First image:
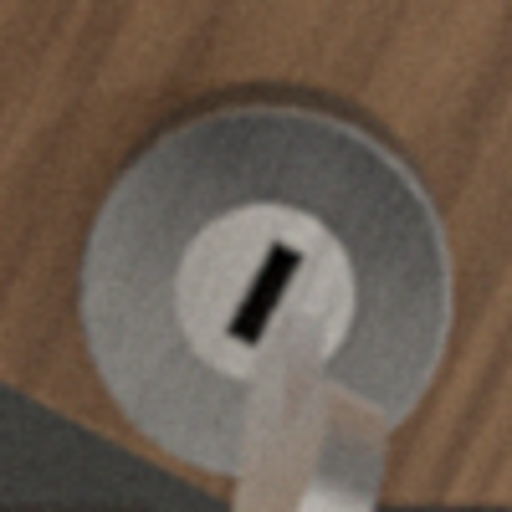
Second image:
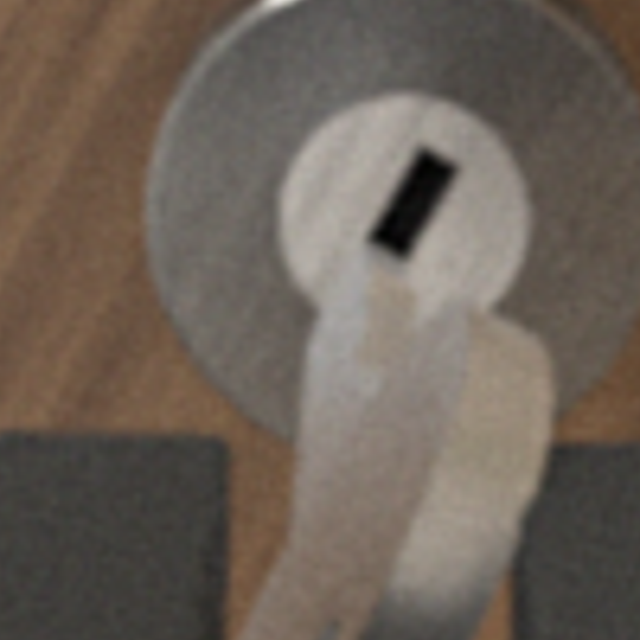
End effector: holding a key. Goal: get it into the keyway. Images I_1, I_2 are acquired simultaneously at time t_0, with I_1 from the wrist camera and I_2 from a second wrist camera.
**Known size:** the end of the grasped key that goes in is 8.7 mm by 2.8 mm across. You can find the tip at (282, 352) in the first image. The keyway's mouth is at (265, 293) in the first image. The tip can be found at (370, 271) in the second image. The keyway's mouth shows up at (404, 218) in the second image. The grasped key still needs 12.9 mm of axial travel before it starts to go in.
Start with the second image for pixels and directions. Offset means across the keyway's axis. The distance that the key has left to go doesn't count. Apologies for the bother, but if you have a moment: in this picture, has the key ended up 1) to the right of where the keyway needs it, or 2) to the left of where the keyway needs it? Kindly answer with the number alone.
2

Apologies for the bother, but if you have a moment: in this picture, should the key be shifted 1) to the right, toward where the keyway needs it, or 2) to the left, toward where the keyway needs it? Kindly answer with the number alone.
1

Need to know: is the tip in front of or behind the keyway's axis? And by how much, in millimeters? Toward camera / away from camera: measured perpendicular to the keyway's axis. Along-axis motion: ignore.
1 mm in front
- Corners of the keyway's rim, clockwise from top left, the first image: (274, 237), (306, 254), (255, 350), (223, 332)
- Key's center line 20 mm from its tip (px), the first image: (273, 446)
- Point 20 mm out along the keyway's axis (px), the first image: (254, 372)
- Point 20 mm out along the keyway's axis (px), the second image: (404, 328)
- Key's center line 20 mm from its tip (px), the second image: (366, 396)
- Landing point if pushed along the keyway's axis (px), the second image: (373, 205)
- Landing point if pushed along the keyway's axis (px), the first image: (287, 303)
